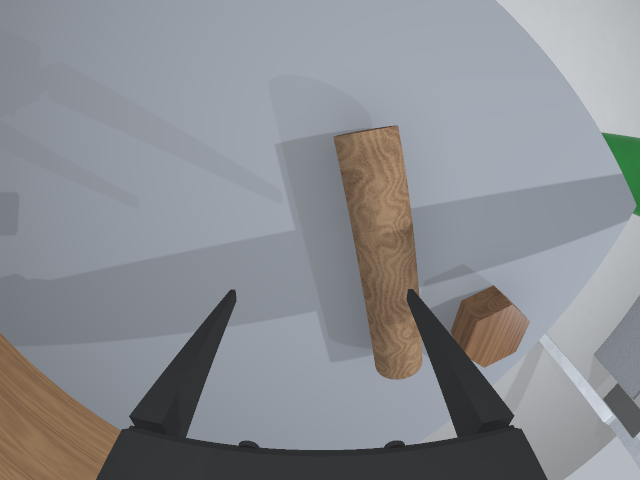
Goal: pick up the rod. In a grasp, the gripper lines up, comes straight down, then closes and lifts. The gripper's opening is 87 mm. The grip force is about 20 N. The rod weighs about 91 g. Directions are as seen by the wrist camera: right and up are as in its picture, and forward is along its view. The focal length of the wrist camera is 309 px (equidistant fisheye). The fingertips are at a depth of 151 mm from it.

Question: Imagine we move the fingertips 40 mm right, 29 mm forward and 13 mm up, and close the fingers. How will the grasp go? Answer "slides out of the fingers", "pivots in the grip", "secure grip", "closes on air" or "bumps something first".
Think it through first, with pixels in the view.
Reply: Open fingertips: (315, 264) and (454, 263)
Their height above the table: 18 mm
Way in: clear.
The fingers overlap it by 17 mm from their tips.
Width at the pads: 36 mm
Once gripped, the pads press on it about 10° from head-on.
Weight: about 91 g
Center of mass: (388, 266), 2 mm horizontally from the middle of where it's gripped
The pads can hold that.
Answer: secure grip

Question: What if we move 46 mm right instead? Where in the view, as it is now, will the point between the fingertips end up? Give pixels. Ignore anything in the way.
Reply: (412, 293)

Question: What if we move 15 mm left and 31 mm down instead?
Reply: (291, 354)

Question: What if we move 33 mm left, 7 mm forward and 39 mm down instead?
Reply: (261, 361)

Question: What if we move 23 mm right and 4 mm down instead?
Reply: (367, 302)

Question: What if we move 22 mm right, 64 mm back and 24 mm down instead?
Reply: (392, 400)

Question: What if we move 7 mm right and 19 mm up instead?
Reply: (335, 257)
